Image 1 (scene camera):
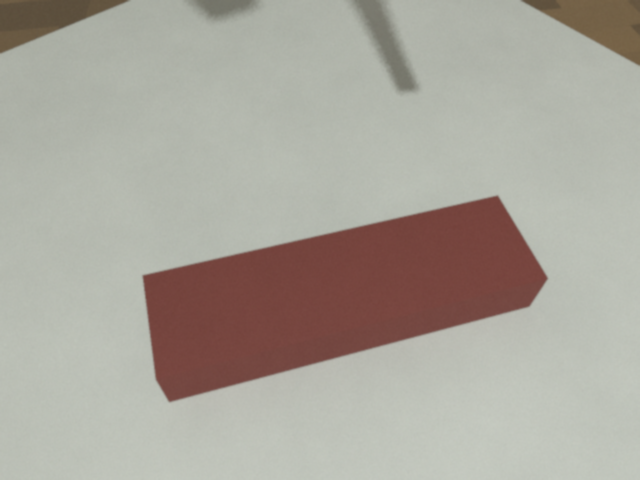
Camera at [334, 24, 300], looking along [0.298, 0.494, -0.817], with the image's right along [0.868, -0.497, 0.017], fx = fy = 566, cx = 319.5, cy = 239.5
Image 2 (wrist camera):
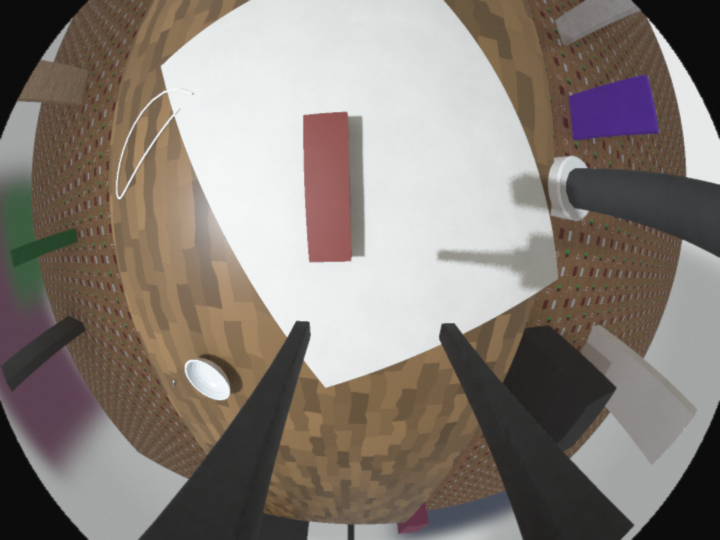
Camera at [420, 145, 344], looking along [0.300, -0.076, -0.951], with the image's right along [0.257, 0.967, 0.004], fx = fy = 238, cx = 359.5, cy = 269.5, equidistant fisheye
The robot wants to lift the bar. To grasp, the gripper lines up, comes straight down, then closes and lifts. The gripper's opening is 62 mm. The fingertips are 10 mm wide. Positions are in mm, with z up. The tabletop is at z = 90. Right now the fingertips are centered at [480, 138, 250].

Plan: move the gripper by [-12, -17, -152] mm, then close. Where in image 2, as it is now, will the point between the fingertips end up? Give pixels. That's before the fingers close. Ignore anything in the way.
[348, 246]

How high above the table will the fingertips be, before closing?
8 mm

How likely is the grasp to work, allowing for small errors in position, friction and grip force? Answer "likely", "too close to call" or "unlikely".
unlikely

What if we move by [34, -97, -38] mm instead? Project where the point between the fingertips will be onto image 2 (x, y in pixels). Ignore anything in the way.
[259, 364]

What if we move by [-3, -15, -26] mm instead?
[346, 308]

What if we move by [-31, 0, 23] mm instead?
[359, 292]

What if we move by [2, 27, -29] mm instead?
[419, 295]

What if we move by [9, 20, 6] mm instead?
[422, 342]

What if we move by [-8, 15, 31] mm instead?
[420, 349]

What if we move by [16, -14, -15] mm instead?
[356, 345]

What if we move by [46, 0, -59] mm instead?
[384, 337]
